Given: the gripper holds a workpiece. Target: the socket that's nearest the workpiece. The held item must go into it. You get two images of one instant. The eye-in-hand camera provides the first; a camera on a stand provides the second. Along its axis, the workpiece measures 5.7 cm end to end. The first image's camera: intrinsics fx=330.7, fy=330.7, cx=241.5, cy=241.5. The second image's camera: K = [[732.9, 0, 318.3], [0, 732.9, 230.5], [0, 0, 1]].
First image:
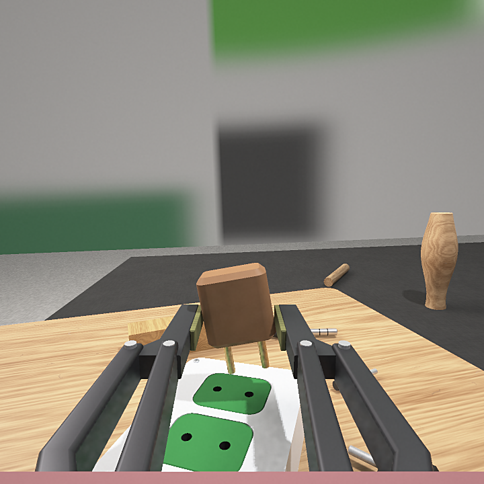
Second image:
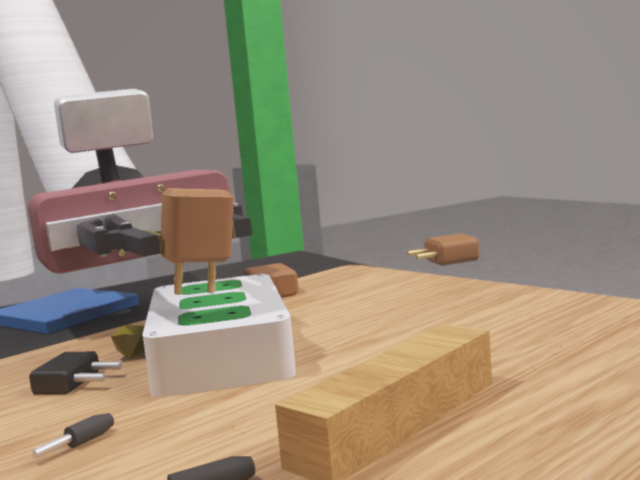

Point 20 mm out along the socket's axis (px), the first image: (231, 358)
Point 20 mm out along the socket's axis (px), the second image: (210, 280)
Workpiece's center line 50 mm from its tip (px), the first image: (232, 283)
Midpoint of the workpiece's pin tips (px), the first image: (248, 369)
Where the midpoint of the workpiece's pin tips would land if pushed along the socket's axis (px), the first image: (249, 392)
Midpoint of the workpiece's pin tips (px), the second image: (194, 293)
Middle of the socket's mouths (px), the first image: (233, 391)
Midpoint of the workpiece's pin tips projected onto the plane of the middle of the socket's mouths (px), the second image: (197, 318)
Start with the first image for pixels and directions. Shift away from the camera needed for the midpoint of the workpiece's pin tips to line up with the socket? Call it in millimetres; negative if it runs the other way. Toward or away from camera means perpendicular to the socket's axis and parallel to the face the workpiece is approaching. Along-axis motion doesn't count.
1.7
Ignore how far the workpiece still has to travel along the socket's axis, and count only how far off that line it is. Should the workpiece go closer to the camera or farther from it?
Farther
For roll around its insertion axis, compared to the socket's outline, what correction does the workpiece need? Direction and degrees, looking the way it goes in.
Clockwise 18°
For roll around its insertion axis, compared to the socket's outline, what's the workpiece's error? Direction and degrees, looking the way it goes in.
Counterclockwise 18°
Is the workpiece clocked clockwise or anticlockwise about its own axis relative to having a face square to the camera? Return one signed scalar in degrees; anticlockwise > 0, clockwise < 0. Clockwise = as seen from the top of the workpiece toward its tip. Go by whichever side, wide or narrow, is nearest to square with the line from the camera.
-4
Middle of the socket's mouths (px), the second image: (214, 315)
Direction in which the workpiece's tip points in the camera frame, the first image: [0.18, 0.98, 0.13]
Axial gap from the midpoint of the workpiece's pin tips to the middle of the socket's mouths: 13.9 mm
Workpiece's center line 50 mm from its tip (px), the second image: (197, 203)
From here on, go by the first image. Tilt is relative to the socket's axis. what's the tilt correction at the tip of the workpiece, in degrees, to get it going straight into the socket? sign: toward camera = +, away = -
-2°
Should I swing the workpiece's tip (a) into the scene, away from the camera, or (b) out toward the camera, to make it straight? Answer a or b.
a
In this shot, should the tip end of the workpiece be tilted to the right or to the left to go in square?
It should be tilted to the left.
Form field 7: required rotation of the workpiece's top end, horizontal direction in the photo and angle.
Right, 8°
